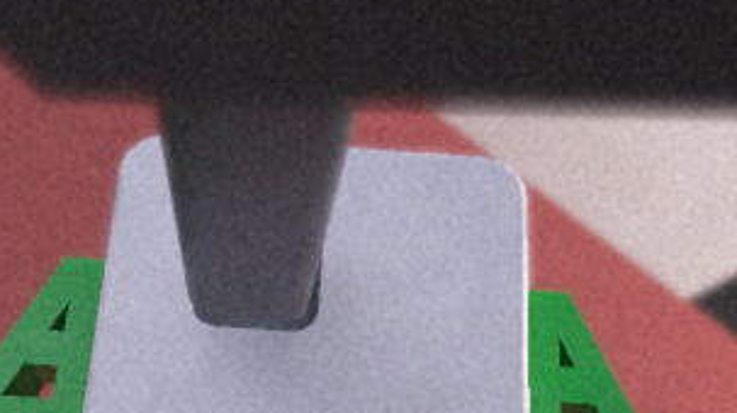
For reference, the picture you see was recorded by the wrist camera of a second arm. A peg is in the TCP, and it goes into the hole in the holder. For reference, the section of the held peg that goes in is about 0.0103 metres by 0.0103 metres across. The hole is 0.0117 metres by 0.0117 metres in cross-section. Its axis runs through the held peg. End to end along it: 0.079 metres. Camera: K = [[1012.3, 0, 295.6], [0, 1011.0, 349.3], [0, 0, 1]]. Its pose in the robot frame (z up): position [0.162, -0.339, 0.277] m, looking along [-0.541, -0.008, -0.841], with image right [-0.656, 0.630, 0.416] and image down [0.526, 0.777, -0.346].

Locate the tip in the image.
[252, 259]

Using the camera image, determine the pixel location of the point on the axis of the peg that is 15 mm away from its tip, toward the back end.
[254, 195]

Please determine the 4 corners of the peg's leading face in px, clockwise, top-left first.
[198, 197], [315, 208], [307, 321], [186, 311]

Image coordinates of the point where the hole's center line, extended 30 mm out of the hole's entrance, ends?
[247, 75]

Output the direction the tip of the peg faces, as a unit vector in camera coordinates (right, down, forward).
[-0.06, 0.22, 0.97]

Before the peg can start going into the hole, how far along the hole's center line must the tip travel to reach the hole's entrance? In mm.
6.3 mm

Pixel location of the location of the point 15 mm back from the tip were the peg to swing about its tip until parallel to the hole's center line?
[245, 169]

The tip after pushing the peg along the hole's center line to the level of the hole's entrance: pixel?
[254, 288]

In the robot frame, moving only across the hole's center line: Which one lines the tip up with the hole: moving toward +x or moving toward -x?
-x

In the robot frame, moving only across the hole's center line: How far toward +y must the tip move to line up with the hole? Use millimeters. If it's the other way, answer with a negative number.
-1.1

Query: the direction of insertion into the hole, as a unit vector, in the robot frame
[-0.32, 0.26, -0.91]

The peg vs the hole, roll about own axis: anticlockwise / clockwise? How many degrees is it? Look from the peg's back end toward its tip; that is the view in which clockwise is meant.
0°

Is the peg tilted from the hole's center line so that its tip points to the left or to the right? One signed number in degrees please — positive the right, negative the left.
-2

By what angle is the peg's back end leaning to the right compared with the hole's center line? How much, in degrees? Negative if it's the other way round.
2

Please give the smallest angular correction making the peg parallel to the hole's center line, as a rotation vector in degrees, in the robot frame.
[7, -3, -3]

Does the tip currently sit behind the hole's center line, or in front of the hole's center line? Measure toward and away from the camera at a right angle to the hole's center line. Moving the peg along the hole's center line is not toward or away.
In front

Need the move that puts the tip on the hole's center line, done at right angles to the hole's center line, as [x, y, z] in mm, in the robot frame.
[-1.5, -1.1, 0.2]

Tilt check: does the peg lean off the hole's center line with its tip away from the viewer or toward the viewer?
Away

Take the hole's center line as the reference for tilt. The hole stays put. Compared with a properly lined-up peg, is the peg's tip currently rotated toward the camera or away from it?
The tip is rotated 8° away from the camera.
